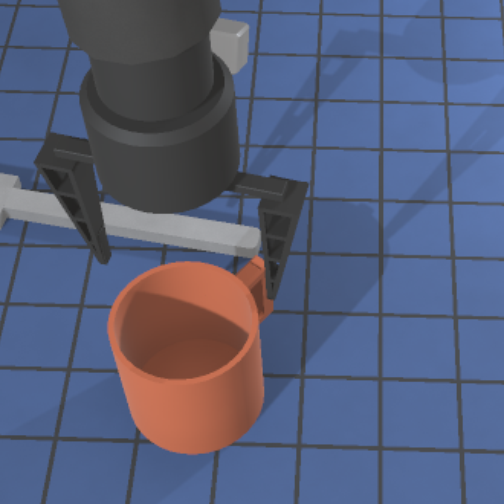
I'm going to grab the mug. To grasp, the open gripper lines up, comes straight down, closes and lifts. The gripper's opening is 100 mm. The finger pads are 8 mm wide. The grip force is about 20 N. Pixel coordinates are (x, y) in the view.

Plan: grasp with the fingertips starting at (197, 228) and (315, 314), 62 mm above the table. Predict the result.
It's held firmly, and lifts cleanly.
